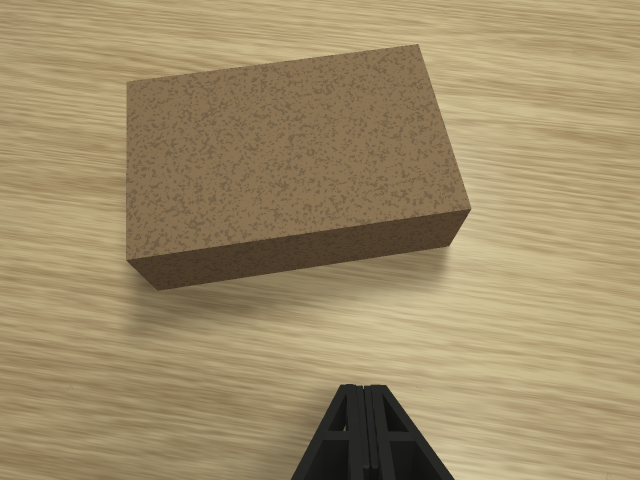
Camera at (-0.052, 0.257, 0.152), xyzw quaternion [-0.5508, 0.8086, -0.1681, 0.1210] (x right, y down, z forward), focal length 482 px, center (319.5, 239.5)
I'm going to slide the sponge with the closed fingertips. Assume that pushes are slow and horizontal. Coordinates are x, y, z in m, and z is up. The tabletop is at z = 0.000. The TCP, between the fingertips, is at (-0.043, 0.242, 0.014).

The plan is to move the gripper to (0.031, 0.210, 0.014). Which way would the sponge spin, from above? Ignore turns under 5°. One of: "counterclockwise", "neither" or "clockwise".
counterclockwise

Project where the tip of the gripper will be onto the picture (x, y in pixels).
(364, 152)

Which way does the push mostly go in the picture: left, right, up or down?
up

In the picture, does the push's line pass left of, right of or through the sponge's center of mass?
Right of it
